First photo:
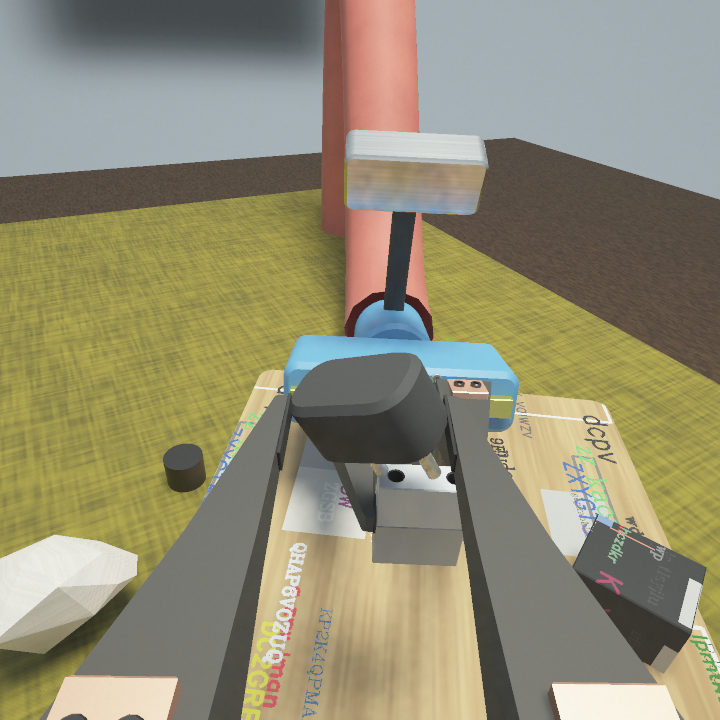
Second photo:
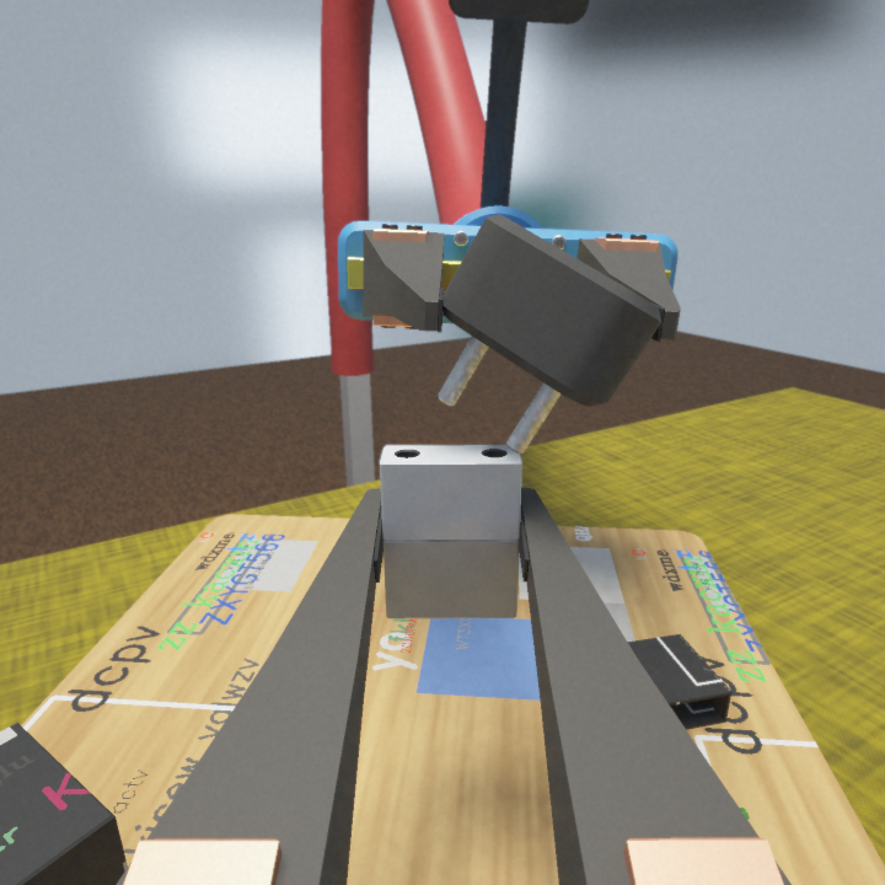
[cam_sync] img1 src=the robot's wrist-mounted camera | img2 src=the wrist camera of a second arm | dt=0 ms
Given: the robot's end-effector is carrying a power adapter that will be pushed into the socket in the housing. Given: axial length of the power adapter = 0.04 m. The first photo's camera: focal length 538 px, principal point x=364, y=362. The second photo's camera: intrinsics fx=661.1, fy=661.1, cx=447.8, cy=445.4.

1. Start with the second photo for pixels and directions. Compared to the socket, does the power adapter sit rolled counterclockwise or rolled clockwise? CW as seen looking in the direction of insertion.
clockwise
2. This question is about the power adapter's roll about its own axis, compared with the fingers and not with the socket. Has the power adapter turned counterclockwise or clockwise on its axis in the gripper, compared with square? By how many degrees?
clockwise, 25.6°
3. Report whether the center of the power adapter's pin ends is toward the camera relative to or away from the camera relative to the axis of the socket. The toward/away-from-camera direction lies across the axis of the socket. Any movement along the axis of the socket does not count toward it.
away
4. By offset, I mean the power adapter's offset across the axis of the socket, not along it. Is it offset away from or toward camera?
Away
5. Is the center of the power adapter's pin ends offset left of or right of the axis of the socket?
right
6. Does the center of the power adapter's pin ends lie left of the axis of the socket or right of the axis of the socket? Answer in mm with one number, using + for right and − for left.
6.2
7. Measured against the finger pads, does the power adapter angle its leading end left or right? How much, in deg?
left, 26.9°
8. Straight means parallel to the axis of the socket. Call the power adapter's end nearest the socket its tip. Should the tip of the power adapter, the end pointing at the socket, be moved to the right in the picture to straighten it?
Yes
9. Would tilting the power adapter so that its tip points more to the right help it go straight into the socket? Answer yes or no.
yes
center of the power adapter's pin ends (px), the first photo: x=408, y=473
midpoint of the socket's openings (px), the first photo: x=425, y=477
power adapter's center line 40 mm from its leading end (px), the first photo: x=348, y=379
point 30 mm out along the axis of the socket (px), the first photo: x=437, y=404
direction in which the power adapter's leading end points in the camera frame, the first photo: [0.45, 0.74, 0.50]
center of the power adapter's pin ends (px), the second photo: x=479, y=424
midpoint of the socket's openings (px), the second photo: x=450, y=453
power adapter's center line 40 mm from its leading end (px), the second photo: x=578, y=261
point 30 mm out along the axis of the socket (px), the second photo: x=450, y=314
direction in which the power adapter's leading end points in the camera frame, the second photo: [-0.49, 0.82, 0.30]
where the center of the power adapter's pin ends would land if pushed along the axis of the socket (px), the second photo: x=478, y=447
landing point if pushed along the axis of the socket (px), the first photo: x=406, y=485
